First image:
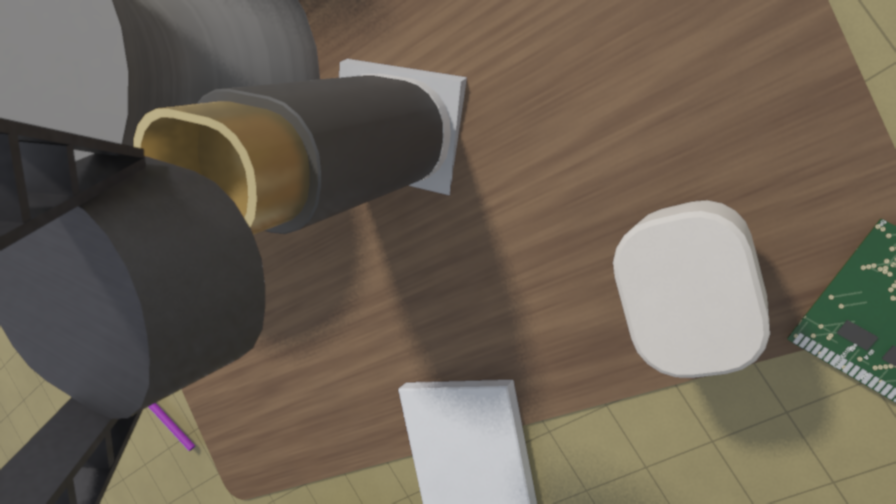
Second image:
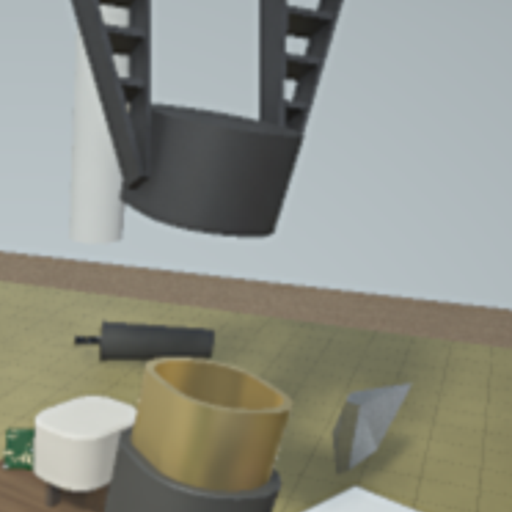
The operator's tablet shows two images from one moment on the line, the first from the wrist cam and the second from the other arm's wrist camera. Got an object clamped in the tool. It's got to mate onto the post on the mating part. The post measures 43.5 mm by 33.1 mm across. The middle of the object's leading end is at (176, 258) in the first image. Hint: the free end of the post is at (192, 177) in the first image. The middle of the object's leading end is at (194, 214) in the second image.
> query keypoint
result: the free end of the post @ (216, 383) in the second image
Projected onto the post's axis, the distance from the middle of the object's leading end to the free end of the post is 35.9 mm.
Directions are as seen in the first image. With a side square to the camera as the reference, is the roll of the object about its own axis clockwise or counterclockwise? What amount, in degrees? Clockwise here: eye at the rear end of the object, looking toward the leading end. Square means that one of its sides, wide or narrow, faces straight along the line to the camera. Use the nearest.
Clockwise, 27°

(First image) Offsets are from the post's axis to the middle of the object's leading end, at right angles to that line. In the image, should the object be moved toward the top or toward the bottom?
Top

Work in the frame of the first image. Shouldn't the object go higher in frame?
Yes

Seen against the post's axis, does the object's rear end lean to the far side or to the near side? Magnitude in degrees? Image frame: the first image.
Far side, 4°

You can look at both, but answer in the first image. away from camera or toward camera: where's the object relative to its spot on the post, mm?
toward camera, 30.8 mm

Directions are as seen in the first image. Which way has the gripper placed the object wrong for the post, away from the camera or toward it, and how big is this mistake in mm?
Toward the camera, 30.8 mm.
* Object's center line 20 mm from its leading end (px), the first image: (72, 292)
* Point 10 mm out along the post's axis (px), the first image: (160, 184)
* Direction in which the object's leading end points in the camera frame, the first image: [0.51, -0.27, 0.81]
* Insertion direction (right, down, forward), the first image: [0.45, -0.29, 0.84]
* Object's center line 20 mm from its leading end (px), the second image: (214, 131)
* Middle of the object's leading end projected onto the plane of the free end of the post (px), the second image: (166, 344)
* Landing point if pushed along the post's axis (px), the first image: (297, 213)
